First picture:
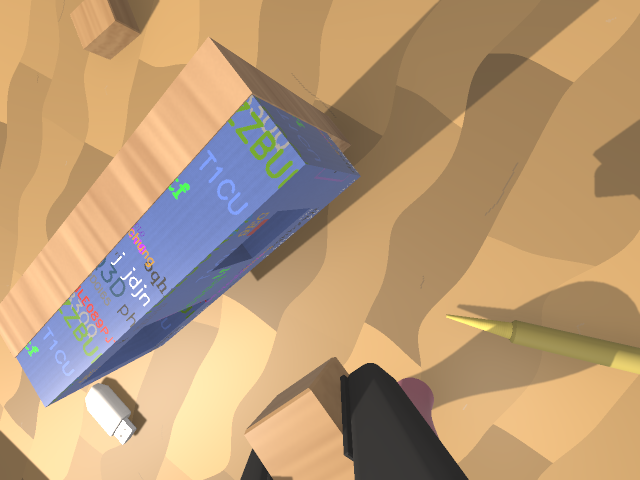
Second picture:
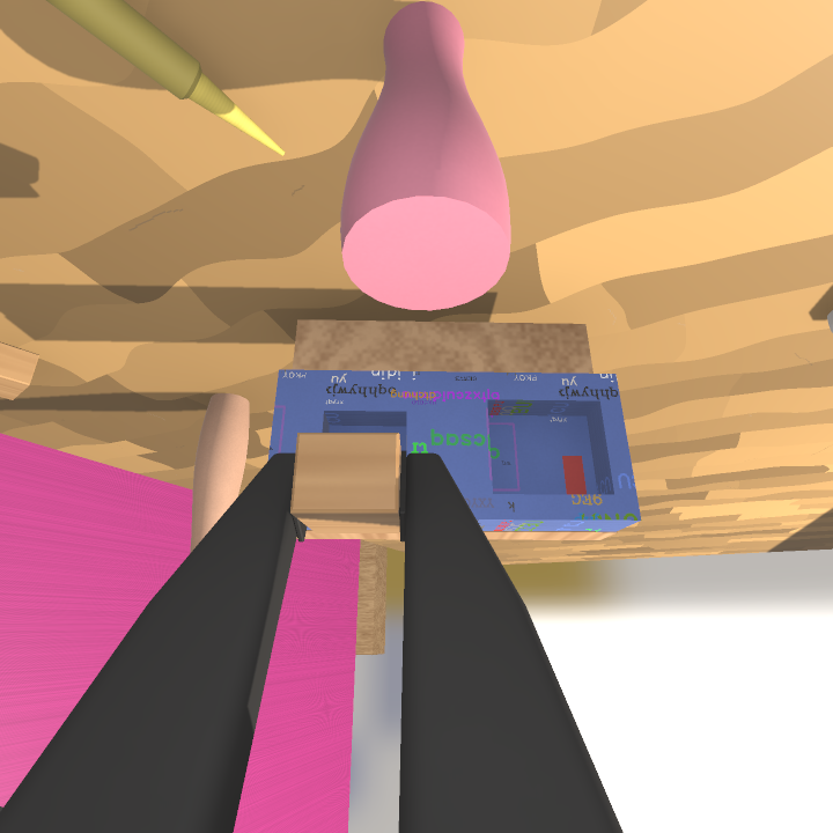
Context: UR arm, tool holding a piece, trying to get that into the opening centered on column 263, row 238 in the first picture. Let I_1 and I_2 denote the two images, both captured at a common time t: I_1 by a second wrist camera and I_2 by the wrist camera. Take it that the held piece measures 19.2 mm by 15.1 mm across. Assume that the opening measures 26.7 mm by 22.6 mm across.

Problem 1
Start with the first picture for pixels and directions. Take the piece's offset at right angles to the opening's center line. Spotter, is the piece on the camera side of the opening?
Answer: Yes
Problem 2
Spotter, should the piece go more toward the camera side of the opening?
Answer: No
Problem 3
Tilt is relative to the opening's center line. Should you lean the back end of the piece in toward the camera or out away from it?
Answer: away
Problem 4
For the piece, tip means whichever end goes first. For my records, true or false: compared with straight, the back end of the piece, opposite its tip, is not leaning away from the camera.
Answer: True
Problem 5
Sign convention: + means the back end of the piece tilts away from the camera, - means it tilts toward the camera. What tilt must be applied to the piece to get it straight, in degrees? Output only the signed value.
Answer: +2.0
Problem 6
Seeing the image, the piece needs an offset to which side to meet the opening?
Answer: The right
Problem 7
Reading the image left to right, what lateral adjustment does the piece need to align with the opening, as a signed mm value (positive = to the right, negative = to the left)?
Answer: +16.1 mm
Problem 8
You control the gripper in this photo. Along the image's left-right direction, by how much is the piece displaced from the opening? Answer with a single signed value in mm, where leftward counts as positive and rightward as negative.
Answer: +16.1 mm
